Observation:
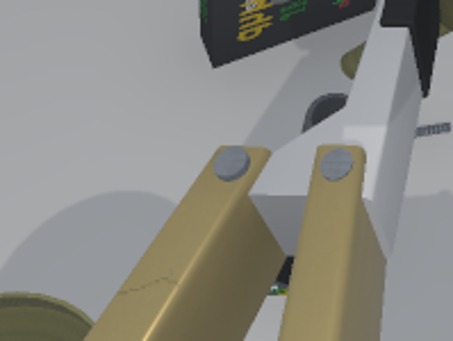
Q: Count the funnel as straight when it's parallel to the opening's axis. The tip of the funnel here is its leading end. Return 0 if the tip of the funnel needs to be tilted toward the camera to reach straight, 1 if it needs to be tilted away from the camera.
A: 1
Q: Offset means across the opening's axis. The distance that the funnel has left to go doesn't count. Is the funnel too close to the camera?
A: No.
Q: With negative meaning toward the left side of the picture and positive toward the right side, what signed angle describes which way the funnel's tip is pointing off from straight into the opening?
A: -34°
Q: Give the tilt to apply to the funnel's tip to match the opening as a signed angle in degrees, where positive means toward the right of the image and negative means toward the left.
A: +34°
